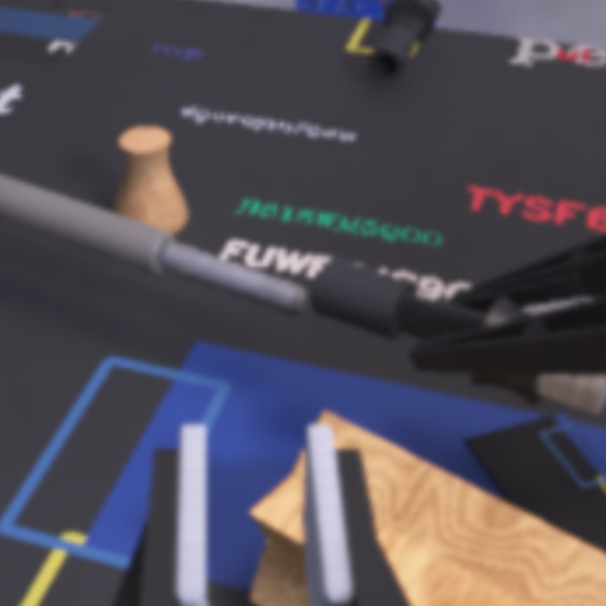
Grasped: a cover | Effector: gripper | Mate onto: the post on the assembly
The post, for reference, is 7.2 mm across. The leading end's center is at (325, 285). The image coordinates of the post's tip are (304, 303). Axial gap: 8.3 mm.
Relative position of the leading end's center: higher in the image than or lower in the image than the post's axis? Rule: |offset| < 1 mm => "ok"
Higher

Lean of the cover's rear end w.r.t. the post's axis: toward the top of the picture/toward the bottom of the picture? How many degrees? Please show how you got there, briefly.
Leading end at (325, 285)
50 mm back along its center line: (552, 362)
If it were straight, that would be at (552, 362)
The difference has a component of 0.0 px toward the top of the picture
At about 5.09 px/mm, that's 0.0 / 5.09 = 0.0 mm
Its rear end leans asin(0.0 / 50) = 0° that way
Answer: 0 degrees
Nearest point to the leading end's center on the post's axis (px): (336, 315)
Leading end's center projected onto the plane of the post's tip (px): (291, 273)
